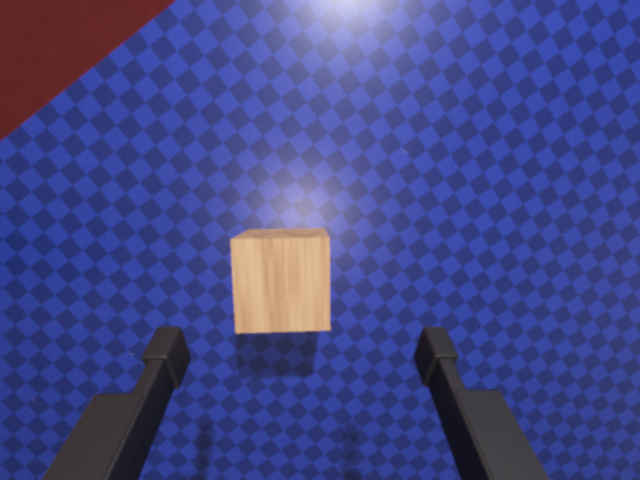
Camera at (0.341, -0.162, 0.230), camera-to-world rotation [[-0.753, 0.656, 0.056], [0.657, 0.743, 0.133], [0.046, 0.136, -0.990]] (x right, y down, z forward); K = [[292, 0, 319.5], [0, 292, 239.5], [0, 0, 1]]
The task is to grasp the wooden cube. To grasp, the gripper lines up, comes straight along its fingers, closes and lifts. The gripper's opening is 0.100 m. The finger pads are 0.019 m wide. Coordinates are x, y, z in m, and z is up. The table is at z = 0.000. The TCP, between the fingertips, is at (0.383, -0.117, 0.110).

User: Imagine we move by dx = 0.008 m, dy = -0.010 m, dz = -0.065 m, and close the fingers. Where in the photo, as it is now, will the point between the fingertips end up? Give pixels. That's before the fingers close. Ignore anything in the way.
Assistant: (285, 290)

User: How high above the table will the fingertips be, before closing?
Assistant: 0.045 m

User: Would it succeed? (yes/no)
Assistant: yes

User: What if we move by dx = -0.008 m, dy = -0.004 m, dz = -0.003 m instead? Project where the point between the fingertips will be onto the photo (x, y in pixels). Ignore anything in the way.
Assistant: (311, 320)

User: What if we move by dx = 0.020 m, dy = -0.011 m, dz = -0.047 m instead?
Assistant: (266, 312)
